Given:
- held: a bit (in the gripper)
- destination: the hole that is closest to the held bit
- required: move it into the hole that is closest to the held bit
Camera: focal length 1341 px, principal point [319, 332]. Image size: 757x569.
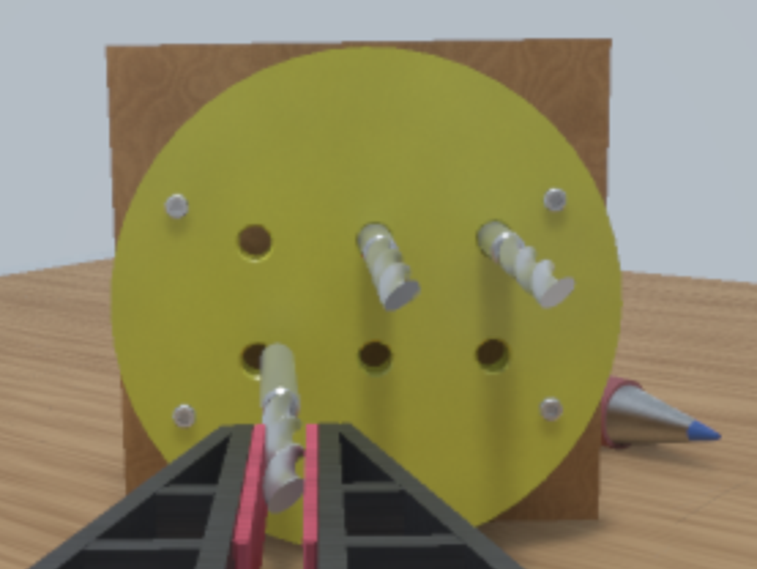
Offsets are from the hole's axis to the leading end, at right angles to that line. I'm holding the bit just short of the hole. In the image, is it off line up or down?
up

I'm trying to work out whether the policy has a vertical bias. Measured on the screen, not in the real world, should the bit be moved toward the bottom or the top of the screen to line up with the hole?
Bottom
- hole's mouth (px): [257, 360]
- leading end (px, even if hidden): [277, 359]
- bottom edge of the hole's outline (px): [258, 376]
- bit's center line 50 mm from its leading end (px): [283, 438]
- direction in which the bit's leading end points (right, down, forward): [-0.05, -0.20, 0.98]
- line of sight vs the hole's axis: 13°

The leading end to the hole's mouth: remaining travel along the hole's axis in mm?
Can't tell exactly from nearly end-on: roughly 0 to 15 mm. A look from the side would settle it.
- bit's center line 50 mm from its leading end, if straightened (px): [274, 438]
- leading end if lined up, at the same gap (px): [256, 369]
